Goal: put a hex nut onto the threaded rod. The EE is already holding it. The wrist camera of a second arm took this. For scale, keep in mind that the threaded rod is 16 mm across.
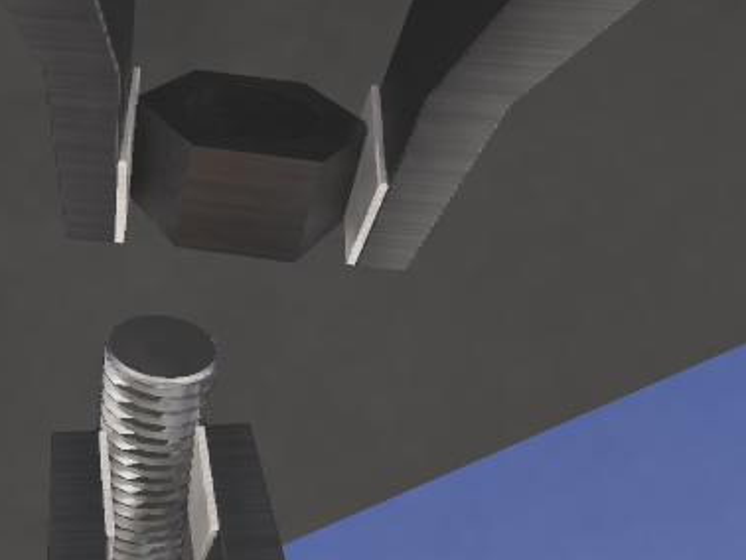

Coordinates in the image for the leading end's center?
(232, 207)
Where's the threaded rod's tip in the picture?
(162, 345)
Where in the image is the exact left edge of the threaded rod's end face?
(109, 336)
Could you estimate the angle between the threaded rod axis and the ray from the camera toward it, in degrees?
54.4°
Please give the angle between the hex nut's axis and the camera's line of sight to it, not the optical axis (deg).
63.2°
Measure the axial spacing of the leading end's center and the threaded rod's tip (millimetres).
15.6 mm
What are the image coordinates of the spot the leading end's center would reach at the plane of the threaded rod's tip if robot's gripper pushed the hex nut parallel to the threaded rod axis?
(215, 303)
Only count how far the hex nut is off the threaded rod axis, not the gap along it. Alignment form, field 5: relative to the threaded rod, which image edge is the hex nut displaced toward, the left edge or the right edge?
Right edge
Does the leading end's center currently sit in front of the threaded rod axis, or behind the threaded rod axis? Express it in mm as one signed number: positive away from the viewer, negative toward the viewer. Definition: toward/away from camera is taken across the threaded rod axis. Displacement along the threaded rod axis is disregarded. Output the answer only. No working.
12.2
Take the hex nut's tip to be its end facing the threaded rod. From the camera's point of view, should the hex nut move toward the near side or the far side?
Toward the near side.
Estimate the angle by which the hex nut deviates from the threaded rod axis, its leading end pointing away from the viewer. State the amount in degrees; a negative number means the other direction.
0.8
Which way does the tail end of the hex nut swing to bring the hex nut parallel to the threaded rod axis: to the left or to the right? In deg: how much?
left, 2.0°
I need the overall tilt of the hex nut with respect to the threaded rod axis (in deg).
2.2°
